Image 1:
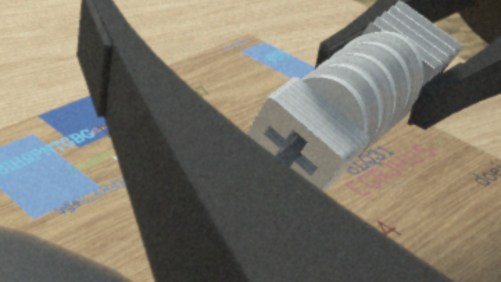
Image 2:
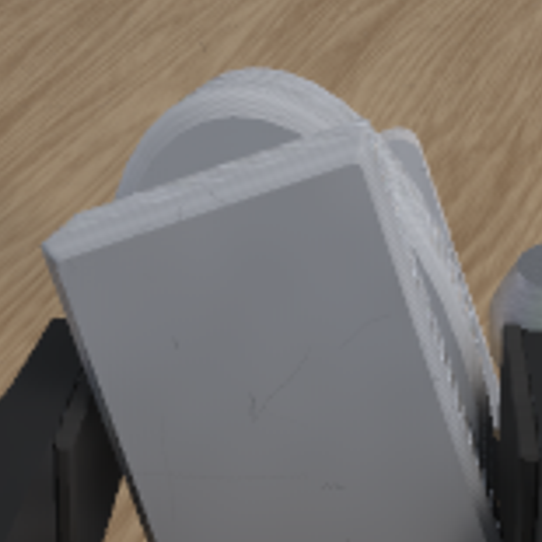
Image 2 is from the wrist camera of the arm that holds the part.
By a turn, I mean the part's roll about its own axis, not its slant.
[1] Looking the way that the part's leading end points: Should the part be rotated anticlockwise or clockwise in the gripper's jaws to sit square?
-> Clockwise

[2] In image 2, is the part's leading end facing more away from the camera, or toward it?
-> Away

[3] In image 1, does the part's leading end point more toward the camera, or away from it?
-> Toward
